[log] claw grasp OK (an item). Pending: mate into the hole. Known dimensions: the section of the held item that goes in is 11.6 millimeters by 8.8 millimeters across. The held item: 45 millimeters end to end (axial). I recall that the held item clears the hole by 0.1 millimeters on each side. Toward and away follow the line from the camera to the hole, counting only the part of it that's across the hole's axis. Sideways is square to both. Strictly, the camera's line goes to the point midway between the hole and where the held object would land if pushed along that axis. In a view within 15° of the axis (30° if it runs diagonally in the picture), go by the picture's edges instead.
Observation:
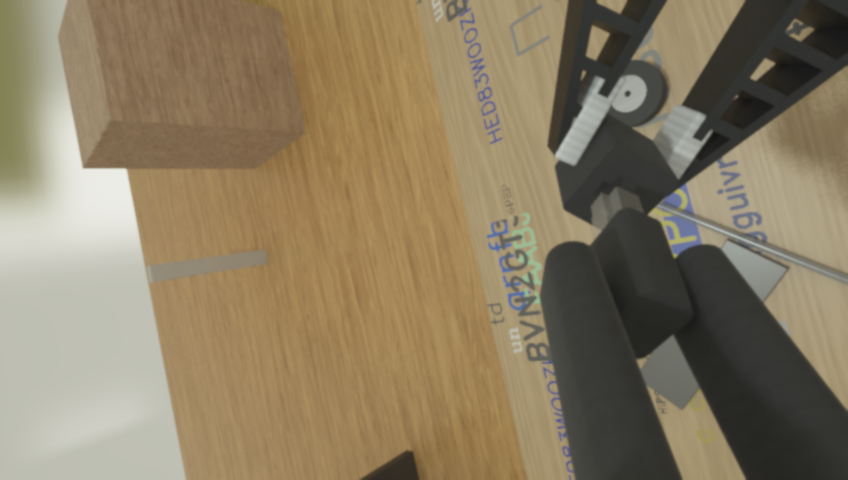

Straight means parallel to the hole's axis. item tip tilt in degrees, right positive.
4.0
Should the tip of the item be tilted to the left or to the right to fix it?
The tip should be tilted to the left.
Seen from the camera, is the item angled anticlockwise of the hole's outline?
Yes
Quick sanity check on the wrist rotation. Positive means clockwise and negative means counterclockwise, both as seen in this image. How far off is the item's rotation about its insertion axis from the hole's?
-6.3°
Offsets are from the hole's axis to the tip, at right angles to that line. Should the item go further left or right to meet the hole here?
right
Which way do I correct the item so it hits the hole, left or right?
right
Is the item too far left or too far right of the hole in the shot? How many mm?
Left, 0.9 mm
